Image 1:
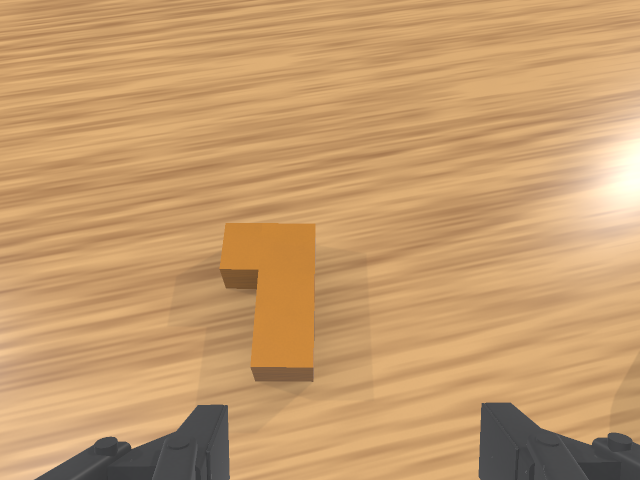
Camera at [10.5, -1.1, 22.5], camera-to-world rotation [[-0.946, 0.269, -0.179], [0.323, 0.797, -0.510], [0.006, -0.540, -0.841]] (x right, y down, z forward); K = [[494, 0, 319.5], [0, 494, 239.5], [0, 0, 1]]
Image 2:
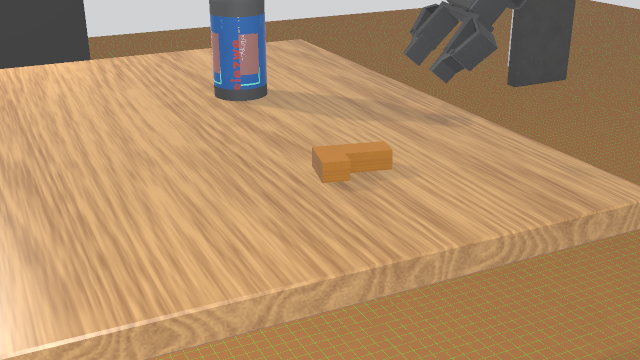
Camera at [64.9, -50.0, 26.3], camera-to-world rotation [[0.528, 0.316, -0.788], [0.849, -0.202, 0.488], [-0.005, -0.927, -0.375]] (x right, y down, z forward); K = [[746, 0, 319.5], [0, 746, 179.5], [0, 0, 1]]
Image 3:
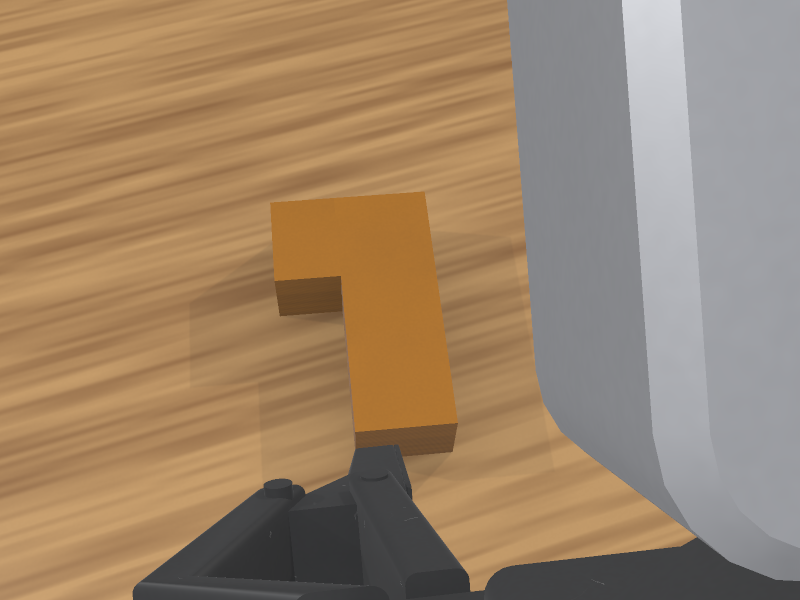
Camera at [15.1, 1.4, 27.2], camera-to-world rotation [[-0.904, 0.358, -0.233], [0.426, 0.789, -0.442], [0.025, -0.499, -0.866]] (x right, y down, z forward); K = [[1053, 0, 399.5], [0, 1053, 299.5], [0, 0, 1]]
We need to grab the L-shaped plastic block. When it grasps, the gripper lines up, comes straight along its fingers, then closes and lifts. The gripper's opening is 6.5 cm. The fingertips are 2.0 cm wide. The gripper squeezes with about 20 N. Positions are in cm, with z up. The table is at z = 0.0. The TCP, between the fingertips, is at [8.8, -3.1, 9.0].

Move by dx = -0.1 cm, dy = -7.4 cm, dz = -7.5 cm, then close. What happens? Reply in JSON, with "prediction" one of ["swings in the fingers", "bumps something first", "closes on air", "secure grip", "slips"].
{"prediction": "secure grip"}
